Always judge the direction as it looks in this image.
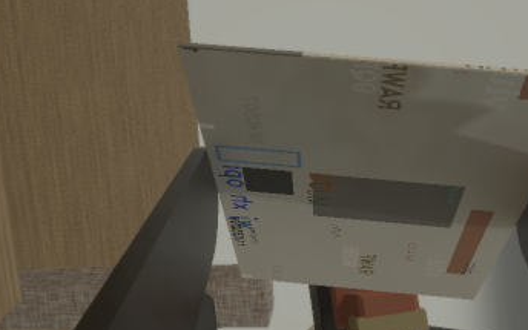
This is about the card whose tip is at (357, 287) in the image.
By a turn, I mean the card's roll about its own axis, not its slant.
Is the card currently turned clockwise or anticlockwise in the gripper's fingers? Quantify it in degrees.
clockwise, 6°
